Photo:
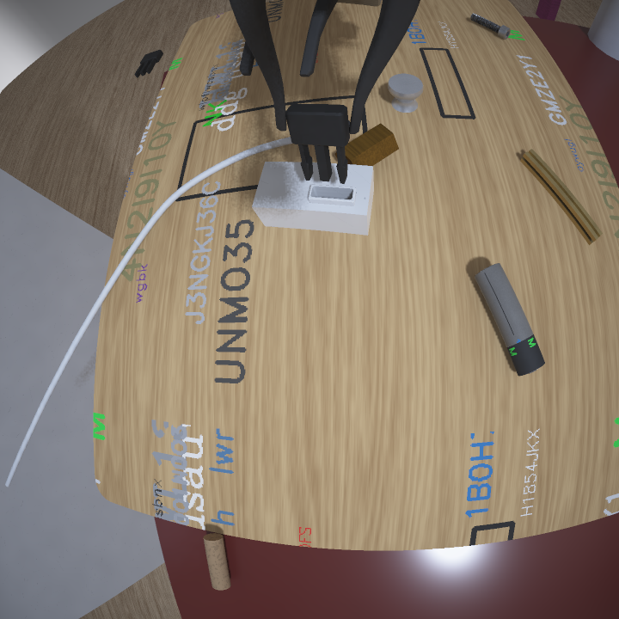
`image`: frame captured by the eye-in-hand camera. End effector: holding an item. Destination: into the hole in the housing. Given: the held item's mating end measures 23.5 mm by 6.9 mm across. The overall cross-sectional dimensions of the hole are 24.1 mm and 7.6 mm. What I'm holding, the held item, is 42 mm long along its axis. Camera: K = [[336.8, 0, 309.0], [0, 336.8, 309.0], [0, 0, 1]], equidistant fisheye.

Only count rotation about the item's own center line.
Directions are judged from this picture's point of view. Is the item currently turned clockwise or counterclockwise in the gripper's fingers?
clockwise
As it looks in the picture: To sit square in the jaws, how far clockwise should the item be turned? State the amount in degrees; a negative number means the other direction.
-14.8
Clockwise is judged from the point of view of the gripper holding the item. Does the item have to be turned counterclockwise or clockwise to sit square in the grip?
counterclockwise
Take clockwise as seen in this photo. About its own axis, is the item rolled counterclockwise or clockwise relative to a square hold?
clockwise
